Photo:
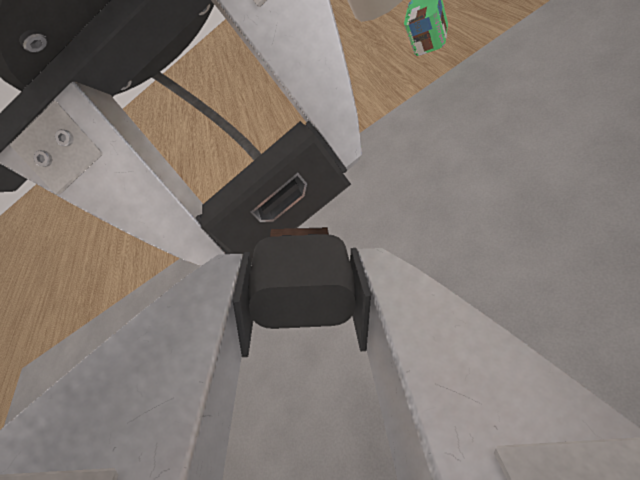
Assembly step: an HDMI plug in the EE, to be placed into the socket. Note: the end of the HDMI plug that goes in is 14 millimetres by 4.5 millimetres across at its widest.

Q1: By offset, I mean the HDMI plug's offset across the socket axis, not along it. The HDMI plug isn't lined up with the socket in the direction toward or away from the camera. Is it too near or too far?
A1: Too far
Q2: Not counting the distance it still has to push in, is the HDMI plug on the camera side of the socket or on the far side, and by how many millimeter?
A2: On the far side, 8 mm.
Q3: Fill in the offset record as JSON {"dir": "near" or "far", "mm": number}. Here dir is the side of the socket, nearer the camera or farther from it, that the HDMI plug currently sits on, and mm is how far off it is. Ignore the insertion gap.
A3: {"dir": "far", "mm": 8}
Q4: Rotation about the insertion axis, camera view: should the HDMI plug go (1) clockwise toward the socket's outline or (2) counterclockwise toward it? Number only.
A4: 2
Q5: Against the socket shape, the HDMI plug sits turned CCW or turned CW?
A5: CW
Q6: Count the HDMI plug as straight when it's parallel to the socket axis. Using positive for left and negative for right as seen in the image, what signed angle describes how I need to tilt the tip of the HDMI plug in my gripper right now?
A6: 10.2°
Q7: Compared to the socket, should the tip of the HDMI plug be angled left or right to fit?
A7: Left.
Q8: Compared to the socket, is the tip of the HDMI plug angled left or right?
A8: Right.
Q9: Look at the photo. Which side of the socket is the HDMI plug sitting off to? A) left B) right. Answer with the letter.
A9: B
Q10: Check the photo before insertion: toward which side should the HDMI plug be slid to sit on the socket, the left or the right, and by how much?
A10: The left, 1 mm
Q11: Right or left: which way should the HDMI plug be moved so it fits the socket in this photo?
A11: left
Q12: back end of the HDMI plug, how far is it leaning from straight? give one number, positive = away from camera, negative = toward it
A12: -5.1°
